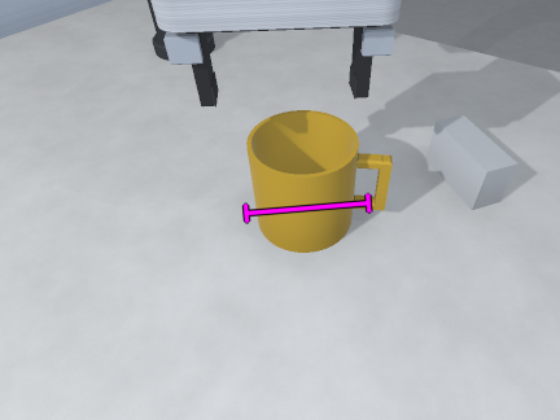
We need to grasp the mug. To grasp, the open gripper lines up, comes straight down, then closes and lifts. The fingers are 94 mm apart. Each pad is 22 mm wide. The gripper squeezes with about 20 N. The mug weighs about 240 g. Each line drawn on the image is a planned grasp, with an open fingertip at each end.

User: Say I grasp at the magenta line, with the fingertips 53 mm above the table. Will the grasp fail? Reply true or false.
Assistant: true
